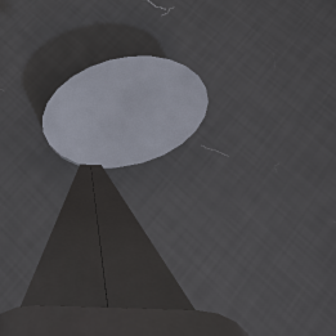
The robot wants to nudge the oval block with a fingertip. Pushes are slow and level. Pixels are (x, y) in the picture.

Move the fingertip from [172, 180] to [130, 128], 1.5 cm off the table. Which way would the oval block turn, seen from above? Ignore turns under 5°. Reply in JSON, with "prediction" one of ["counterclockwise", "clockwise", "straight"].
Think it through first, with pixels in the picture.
In the picture, it goes mostly up.
The center of mass is at [121, 114].
The push's line passes through the center of mass.
Pushing up, through the center of mass, slides it with almost no turn.
Answer: {"prediction": "straight"}
